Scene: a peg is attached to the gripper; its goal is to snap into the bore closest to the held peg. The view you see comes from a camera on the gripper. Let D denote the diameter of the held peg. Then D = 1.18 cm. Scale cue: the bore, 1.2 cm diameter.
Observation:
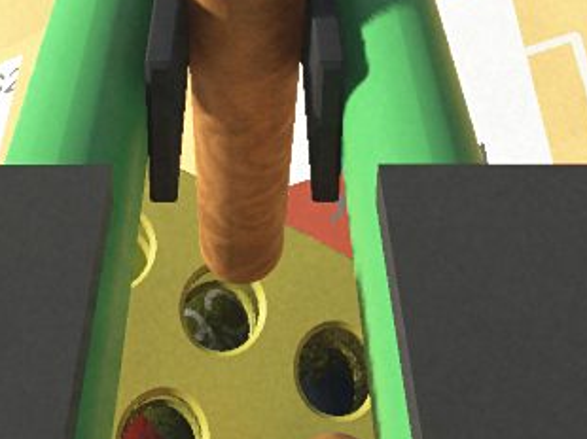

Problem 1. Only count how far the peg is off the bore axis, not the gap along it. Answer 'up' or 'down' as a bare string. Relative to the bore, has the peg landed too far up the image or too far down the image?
up

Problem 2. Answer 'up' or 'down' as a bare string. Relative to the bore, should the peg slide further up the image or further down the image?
down

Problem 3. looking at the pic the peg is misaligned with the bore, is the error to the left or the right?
to the right

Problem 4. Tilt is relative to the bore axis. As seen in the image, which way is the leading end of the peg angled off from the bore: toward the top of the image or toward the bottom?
bottom

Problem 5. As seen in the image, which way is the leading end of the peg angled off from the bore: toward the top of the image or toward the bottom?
bottom
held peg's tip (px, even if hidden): [241, 244]
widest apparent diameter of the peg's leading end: 65 px
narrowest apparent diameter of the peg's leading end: 63 px
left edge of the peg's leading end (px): [209, 244]
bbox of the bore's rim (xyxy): [184, 265, 261, 350]

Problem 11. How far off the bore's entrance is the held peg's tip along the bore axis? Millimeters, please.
Unclear from nearly end-on: roughly 10 to 28 mm. A side view would settle it.
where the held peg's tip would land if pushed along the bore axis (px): [229, 276]
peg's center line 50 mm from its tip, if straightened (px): [286, 127]
